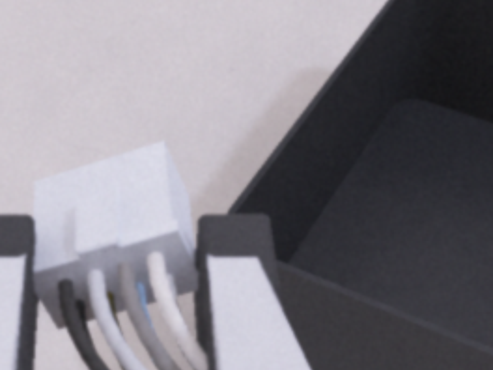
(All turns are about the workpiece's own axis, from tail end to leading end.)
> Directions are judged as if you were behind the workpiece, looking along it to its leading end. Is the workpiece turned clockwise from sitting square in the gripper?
No

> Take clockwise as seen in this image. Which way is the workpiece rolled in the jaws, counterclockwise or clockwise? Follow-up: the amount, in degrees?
Counterclockwise, 21°

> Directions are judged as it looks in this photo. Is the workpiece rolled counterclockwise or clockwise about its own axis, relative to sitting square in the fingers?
Counterclockwise

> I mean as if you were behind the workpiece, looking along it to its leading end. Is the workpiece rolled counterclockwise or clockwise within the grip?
Counterclockwise
